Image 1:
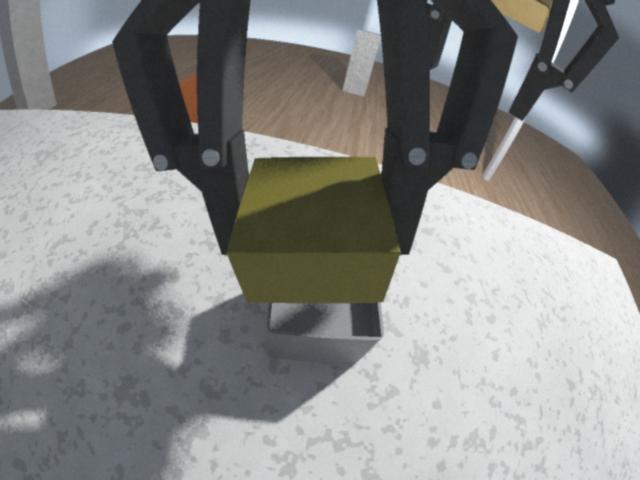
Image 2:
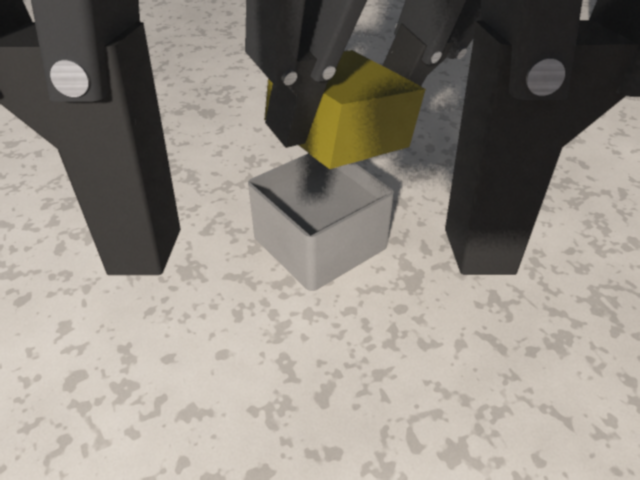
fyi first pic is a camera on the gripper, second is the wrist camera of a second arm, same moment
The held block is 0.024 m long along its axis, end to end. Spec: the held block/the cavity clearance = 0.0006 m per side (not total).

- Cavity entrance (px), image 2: (319, 186)
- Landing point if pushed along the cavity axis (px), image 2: (335, 179)
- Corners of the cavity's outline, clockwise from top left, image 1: (279, 240), (371, 251), (381, 337), (269, 329)
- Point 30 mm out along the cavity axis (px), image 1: (345, 238)
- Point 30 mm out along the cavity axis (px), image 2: (319, 124)

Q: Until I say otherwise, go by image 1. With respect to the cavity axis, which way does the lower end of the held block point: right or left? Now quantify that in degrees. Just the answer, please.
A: 10 deg right
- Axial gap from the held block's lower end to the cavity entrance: 22.3 mm
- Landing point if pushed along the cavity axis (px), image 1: (306, 284)
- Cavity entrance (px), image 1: (327, 286)
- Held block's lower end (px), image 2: (336, 133)
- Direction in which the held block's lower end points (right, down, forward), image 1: [0.01, 0.67, 0.74]

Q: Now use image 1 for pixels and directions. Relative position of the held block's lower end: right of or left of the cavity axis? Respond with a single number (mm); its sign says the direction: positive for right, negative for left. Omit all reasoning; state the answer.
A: -8.2
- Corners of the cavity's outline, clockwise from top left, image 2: (249, 181), (327, 146), (392, 192), (310, 236)
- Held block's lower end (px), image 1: (315, 250)
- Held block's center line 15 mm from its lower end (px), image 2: (343, 98)
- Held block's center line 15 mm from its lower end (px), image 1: (314, 218)

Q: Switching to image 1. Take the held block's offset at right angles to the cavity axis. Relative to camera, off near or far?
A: Near

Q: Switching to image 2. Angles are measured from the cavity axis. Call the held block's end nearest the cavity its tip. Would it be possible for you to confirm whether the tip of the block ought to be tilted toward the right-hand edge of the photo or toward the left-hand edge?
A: It ought to be tilted toward the right-hand edge.

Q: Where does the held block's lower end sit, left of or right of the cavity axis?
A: Right

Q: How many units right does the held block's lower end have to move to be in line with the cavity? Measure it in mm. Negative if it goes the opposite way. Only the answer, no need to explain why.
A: -6.6
